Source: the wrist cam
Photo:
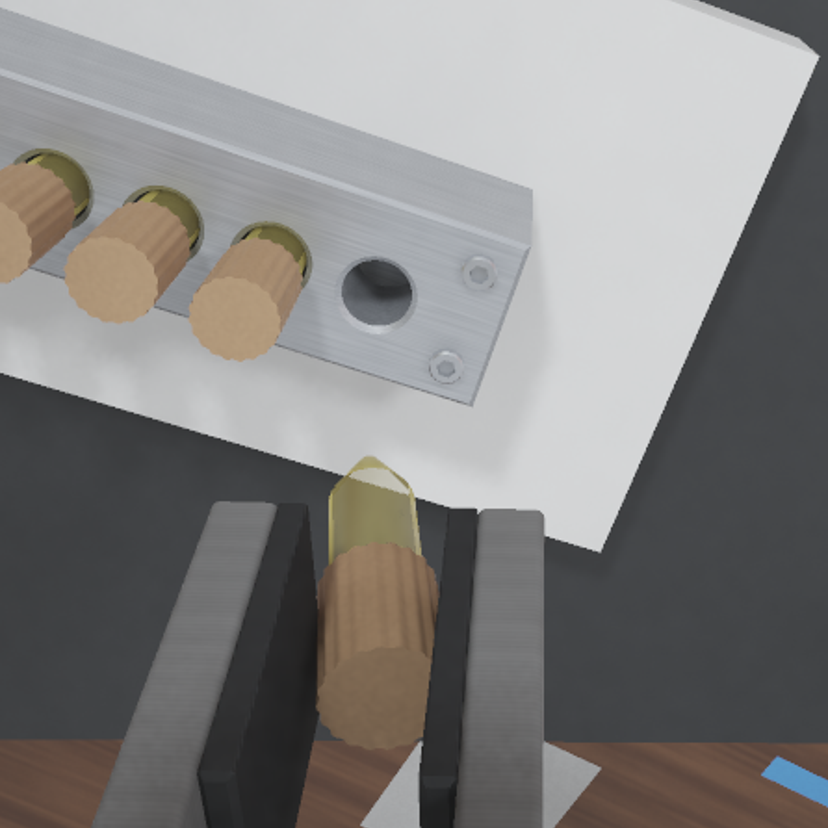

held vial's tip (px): (369, 464)
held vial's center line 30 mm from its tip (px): (381, 648)
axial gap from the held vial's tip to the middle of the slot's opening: 39 mm
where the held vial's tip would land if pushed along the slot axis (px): (407, 323)
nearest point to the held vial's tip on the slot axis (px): (328, 430)
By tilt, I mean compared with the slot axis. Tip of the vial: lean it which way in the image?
Right
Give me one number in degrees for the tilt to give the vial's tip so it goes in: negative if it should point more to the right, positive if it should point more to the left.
-10°
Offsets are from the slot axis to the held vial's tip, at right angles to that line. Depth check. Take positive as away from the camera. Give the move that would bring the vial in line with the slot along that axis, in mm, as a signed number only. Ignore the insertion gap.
-3
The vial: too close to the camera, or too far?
Too far
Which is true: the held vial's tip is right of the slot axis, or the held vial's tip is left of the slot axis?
right
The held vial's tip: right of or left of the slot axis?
right
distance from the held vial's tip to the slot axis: 6 mm
